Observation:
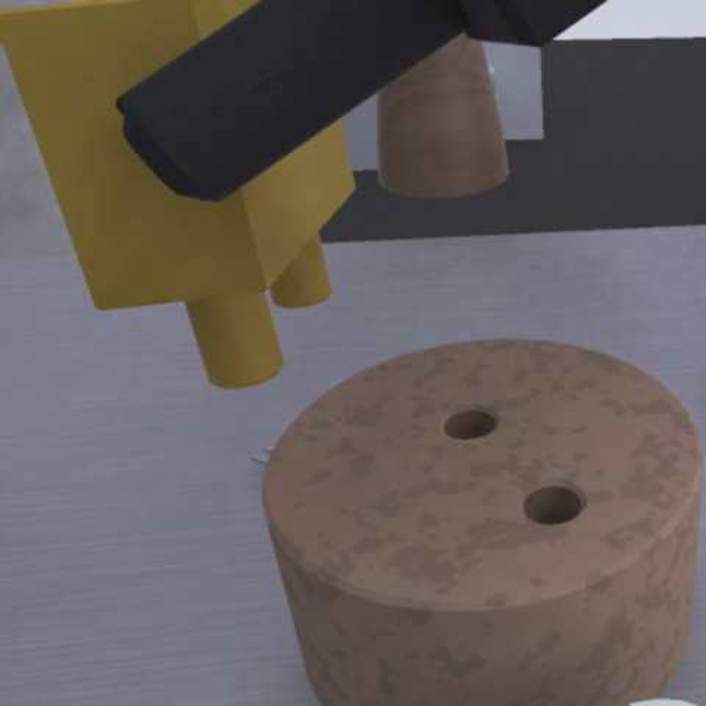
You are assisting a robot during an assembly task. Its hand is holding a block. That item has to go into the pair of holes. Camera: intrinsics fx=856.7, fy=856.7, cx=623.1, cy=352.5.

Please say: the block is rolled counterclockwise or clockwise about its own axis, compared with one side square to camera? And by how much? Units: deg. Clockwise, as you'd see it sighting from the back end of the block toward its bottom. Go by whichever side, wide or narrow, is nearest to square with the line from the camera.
clockwise, 19 degrees
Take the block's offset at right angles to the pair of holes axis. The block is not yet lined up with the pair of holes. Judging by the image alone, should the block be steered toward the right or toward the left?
Toward the right
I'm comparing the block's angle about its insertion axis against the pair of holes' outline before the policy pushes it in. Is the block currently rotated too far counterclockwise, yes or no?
No.
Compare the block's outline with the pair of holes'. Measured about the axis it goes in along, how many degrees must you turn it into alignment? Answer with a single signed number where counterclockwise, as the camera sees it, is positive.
+31 degrees
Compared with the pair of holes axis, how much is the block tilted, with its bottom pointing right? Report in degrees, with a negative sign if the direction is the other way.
3
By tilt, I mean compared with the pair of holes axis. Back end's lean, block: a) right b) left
b
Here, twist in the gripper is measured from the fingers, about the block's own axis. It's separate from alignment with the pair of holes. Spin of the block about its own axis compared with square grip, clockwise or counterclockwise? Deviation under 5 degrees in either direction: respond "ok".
clockwise
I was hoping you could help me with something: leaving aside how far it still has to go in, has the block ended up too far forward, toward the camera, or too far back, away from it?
forward
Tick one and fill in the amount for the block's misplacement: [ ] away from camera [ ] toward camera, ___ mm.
Toward camera, 7.9 mm
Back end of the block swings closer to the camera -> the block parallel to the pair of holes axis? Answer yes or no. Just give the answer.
yes
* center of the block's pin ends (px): (278, 333)
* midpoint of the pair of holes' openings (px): (508, 458)
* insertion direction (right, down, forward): [-0.01, 0.86, 0.51]
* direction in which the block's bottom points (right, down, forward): [0.09, 0.91, 0.40]
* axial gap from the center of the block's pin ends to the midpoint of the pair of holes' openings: 30.5 mm
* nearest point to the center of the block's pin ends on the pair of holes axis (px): (495, 279)
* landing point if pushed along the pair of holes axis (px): (321, 525)
